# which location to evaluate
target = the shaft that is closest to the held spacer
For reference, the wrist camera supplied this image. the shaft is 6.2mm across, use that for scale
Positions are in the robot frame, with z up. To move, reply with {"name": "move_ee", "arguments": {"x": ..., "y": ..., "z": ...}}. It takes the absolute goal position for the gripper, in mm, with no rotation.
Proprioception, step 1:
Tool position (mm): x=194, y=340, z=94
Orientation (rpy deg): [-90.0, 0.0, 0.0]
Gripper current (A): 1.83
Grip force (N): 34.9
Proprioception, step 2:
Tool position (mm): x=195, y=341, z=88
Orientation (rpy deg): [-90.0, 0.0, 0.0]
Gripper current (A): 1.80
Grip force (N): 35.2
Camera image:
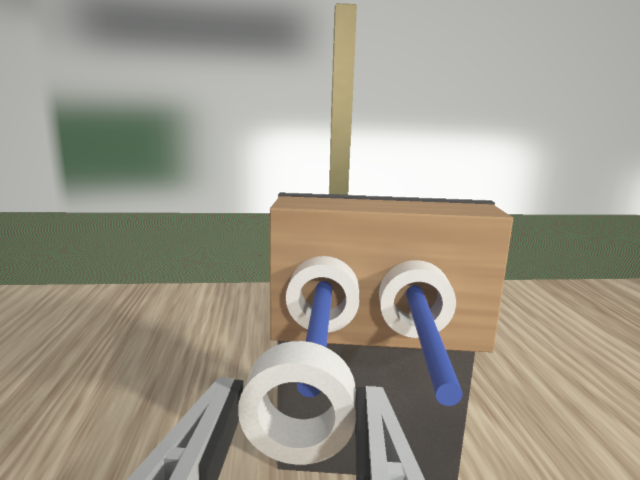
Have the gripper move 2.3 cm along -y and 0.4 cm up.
{"name": "move_ee", "arguments": {"x": 195, "y": 318, "z": 92}}
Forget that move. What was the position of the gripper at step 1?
x=194, y=340, z=94
